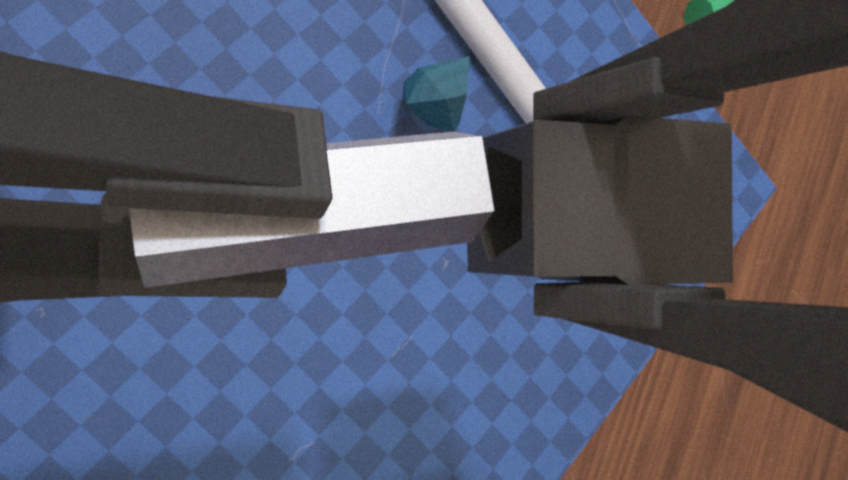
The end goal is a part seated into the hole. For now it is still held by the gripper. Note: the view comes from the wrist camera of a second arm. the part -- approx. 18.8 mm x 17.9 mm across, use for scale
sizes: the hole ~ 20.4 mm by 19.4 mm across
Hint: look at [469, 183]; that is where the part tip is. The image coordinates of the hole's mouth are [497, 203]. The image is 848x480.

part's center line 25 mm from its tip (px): [317, 200]
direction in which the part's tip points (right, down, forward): [0.94, -0.13, 0.30]
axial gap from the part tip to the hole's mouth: 7 mm
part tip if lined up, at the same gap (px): [457, 202]
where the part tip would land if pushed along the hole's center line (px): [510, 184]
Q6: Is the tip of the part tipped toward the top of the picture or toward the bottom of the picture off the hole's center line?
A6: up
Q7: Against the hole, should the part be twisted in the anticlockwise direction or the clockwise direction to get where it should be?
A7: clockwise
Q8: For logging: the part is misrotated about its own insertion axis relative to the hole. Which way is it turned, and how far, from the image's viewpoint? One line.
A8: counterclockwise 6 degrees
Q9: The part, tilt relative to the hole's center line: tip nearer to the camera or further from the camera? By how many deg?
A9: nearer, 3°
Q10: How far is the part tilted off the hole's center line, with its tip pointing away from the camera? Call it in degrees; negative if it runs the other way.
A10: -3
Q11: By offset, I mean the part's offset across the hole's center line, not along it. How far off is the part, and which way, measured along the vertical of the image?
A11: 3 mm toward the top
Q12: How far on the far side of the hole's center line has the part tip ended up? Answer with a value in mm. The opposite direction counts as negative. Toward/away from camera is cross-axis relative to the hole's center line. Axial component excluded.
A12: -4
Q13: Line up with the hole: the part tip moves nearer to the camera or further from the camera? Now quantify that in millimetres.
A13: further, 4 mm
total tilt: 8°
